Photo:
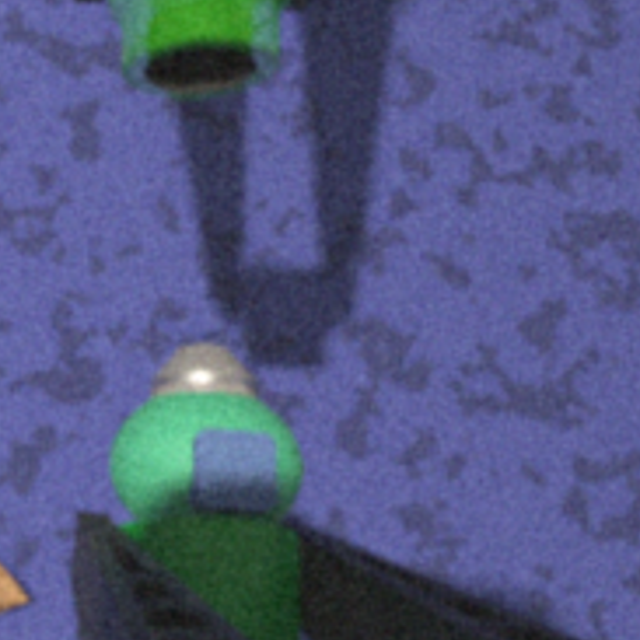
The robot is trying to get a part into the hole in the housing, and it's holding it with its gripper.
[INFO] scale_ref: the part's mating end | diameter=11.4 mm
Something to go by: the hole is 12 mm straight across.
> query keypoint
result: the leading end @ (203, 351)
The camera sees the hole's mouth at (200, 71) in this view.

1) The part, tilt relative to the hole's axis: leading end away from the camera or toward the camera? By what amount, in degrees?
away, 3 degrees
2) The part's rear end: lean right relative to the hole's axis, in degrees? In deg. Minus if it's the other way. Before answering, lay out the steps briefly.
Leading end at (203, 351)
20 mm back along its center line: (204, 527)
If it were straight, that would be at (206, 529)
The difference has a component of 1.9 px left
At about 9.64 px/mm, that's 1.9 / 9.64 = 0.2 mm
Its rear end leans asin(0.2 / 20) = 1° that way, so its leading end points right
=> -1
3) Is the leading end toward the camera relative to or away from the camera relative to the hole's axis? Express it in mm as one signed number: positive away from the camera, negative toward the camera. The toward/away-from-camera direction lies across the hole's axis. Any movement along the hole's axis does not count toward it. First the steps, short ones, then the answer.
Leading end at (203, 351), hole at (200, 71)
Gap along the axis ≈ 33.7 mm
Pushed straight in, it lands at (197, 77)
Its miss has a component of 5.7 px away from the camera
Scale that way ≈ 3.41 px/mm
Offset = 5.7 / 3.41 = 1.7 mm
=> 1.7
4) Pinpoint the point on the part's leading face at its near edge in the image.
(202, 345)
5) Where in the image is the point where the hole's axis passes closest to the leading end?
(206, 348)
